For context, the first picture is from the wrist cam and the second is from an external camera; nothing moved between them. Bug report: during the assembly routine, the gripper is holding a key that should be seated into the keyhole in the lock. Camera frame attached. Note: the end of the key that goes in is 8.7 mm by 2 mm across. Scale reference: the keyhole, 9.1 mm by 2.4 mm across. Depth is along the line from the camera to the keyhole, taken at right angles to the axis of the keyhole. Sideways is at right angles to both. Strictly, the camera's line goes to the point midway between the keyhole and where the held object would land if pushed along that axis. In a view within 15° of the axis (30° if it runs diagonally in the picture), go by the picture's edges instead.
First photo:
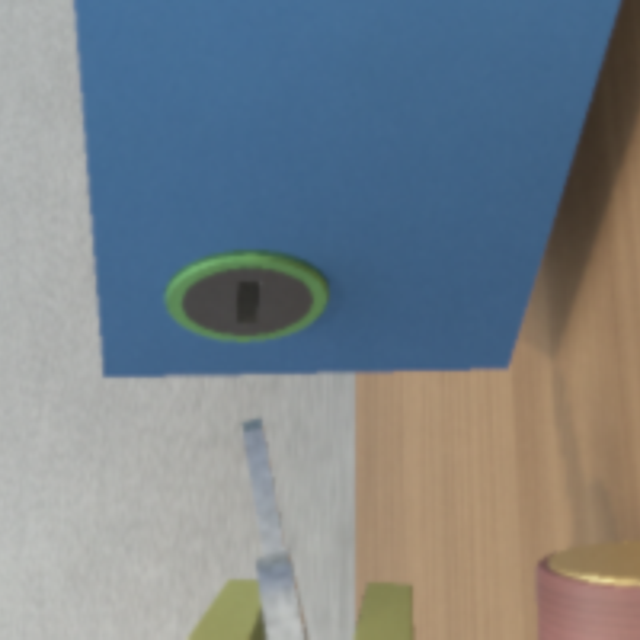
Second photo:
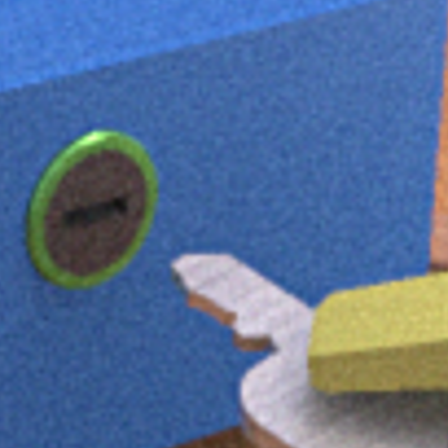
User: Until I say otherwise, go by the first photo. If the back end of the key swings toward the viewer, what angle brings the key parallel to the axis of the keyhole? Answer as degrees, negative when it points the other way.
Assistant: -5
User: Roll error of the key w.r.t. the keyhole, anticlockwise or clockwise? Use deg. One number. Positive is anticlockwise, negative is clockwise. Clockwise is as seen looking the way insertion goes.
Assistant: 8
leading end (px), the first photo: (253, 426)
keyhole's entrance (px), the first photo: (247, 302)
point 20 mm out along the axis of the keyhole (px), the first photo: (242, 477)
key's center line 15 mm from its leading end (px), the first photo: (277, 562)
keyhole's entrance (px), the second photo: (96, 212)
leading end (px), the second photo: (179, 265)
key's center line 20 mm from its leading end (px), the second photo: (317, 357)
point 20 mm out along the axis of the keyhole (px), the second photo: (216, 274)
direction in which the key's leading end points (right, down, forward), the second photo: [-0.63, -0.43, 0.65]
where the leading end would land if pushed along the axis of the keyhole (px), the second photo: (94, 221)
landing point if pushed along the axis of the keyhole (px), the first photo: (256, 303)
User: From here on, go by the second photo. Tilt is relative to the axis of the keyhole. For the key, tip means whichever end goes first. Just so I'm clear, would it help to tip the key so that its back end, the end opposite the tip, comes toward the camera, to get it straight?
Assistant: Yes
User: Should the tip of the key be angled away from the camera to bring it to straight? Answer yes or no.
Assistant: yes
